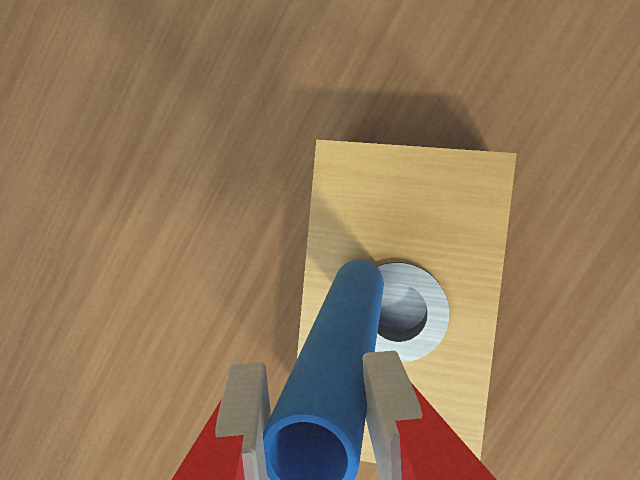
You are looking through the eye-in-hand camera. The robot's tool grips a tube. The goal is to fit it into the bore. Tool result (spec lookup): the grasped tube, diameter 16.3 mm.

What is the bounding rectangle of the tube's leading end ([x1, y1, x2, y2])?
[334, 259, 383, 306]

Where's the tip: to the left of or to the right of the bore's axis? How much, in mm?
12.7 mm left

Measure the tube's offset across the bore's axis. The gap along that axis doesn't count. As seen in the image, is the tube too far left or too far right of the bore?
Too far left

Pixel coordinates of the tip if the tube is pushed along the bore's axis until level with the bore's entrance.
(359, 282)

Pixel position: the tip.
(359, 283)

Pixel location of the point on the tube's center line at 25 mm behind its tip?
(351, 310)

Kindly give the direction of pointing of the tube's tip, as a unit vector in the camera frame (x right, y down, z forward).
[0.17, -0.21, 0.96]

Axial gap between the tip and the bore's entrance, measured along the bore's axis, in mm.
Hard to tell from nearly end-on: probably 0 to 16 mm. A look from the side would help.

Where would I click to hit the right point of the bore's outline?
(427, 314)

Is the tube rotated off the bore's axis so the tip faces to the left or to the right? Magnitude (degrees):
1.3 deg left

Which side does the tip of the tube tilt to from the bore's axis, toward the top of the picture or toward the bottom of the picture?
Up

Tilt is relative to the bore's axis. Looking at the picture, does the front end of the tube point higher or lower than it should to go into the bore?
higher

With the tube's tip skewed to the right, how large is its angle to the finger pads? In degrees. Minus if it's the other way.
12.2

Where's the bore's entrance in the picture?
(397, 312)

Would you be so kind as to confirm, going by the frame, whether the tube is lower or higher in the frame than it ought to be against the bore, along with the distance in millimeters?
Higher, 9.6 mm

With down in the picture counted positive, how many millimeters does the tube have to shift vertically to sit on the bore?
9.6 mm
